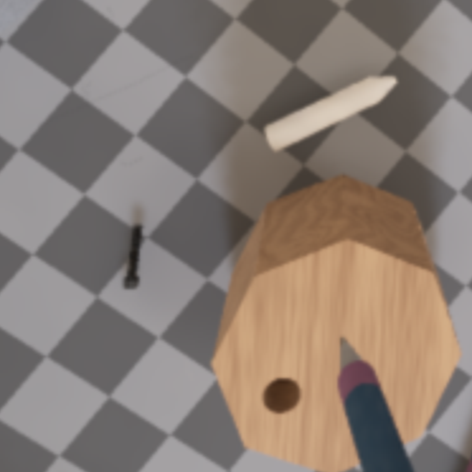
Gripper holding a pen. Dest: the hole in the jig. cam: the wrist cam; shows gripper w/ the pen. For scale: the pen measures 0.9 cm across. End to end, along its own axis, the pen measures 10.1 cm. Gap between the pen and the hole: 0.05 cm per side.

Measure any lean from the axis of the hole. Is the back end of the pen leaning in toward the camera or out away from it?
toward

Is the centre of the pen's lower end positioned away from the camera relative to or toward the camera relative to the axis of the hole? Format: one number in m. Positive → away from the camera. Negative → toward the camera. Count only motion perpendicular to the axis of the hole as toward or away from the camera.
-0.0209

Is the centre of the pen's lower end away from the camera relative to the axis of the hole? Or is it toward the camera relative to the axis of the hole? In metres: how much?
Toward, 0.0209 m

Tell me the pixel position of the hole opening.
(281, 395)

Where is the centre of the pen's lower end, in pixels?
(342, 338)

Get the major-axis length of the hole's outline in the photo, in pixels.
40 px

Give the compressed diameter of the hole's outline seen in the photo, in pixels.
35 px

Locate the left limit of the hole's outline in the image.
(262, 397)

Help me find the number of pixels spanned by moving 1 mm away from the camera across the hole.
3.6

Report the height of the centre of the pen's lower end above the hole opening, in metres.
0.0110 m

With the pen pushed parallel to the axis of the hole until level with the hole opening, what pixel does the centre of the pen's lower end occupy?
(341, 315)

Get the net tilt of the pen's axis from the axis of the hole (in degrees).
9 deg
